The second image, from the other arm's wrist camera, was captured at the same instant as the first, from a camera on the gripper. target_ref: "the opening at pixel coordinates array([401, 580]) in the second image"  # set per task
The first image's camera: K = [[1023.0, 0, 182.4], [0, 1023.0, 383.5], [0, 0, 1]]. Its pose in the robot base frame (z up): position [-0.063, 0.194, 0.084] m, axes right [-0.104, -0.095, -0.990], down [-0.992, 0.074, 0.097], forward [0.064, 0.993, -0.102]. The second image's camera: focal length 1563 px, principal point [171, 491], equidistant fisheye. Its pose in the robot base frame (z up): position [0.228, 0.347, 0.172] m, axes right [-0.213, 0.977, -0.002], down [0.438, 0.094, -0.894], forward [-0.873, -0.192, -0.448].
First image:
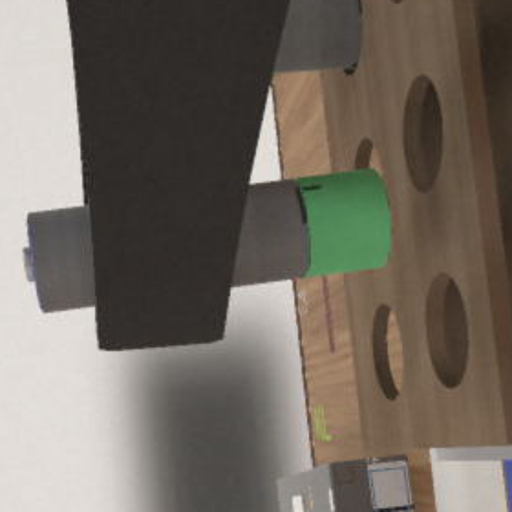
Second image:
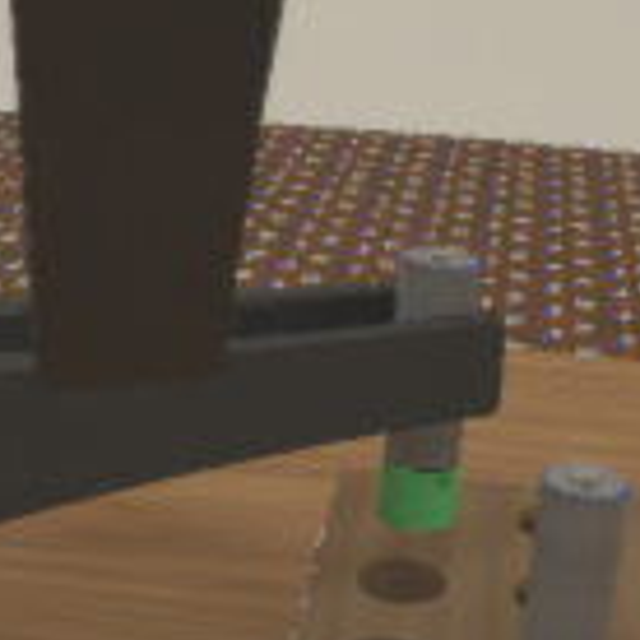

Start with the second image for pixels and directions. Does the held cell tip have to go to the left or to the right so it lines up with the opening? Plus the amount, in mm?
left, 1.5 mm

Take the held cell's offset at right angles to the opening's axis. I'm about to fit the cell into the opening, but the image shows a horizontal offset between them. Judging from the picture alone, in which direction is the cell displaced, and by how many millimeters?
Right, 1.5 mm.

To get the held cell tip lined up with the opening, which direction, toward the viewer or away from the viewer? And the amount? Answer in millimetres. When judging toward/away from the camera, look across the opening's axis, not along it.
toward, 11.4 mm

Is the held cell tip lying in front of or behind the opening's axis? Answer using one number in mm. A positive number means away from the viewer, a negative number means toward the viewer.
11.4

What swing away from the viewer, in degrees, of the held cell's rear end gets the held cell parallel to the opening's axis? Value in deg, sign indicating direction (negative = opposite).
-2

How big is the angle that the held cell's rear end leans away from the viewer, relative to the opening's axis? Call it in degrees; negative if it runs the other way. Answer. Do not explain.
2
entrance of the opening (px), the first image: [421, 134]
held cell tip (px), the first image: [377, 217]
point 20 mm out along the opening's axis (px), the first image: [287, 144]
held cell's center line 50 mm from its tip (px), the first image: [33, 263]
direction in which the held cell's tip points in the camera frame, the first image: [0.99, -0.14, 0.08]
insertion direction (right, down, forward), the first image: [0.99, -0.10, 0.10]
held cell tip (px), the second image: [414, 515]
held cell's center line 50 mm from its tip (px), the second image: [440, 257]
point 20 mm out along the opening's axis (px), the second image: [408, 482]
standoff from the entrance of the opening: 7.7 mm
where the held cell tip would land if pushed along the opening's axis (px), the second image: [411, 551]
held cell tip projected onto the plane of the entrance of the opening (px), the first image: [429, 213]
